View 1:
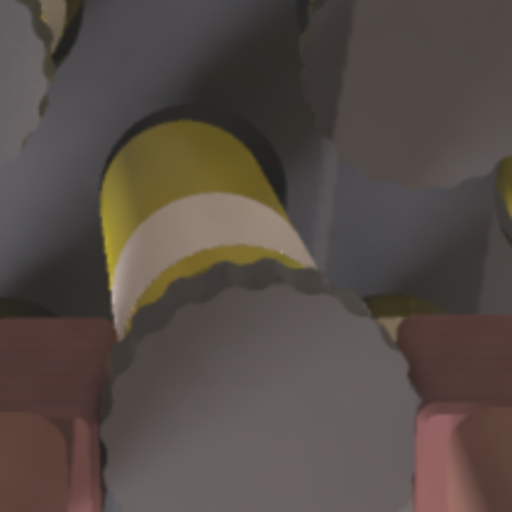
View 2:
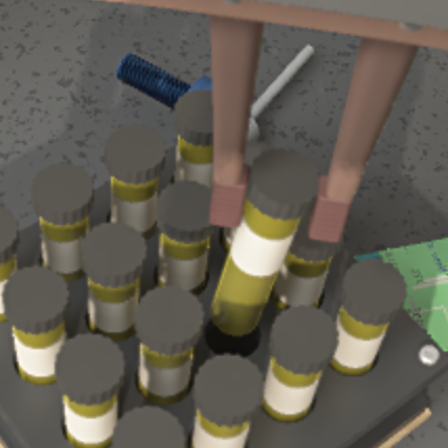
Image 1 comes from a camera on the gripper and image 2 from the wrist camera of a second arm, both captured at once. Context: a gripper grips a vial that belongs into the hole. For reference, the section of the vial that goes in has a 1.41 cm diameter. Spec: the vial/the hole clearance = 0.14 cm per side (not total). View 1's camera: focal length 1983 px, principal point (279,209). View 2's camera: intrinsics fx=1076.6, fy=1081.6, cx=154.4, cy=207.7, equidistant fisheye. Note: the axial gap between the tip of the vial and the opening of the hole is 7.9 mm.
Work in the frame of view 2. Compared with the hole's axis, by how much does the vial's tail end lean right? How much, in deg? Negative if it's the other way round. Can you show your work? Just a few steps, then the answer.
Tip at (233,316)
50 mm back along its center line: (273,210)
If it were straight, that would be at (252,212)
The difference has a component of 20.2 px right
At about 4.0 px/mm, that's 20.2 / 4.0 = 5.0 mm
Its tail end leans asin(5.0 / 50) = 6° that way, so its tip points left
So: 6
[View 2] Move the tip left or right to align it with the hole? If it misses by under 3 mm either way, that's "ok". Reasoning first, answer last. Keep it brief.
Tip at (233,316), hole at (232,334)
Gap along the axis ≈ 7.9 mm
Pushed straight in, it lands at (231,329)
Its miss has a component of 2.3 px left
Scale that way ≈ 3.41 px/mm
Offset = 2.3 / 3.41 = 0.7 mm
So: ok
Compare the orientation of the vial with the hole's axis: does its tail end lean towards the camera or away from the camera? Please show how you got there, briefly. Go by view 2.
Tip at (233,316)
50 mm back along its center line: (273,210)
If it were straight, that would be at (252,212)
The difference has a component of 5.8 px away from the camera
At about 3.21 px/mm, that's 5.8 / 3.21 = 1.8 mm
Its tail end leans asin(1.8 / 50) = 2° that way, so its tip points towards the camera
So: Away
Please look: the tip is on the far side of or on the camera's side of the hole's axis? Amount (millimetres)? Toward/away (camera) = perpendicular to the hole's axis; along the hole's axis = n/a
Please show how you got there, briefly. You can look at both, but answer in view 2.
View 2: tip at (233,316), hole at (232,334)
View 1: tip at (183,200), hole at (193,196)
Let g be the gap along the axis, d the offset away from view 2's camera, and s the offset to the right in view 2
s ≈ -0.7 mm
In view 2 it looks 5.3 mm out along the axis: 0.51 g + 0.86 d = 5.3
In view 1 it looks 0.5 mm out along the axis: 0.24 g - 0.97 d - 0.09 s = 0.5
Solving: g = 7.9 mm, d = 1.5 mm
So: Far side, 1.5 mm
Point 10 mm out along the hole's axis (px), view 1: (190,224)
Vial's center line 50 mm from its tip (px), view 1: (239,368)
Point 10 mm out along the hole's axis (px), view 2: (235,317)
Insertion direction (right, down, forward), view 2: [-0.03, 0.60, 0.80]
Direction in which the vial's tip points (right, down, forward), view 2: [-0.14, 0.60, 0.79]
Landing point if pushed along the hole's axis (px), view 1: (186,179)
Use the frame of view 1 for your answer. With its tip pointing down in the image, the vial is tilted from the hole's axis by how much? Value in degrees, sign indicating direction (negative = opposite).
2
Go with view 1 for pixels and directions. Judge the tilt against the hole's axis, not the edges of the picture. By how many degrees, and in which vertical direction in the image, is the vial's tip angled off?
2° down
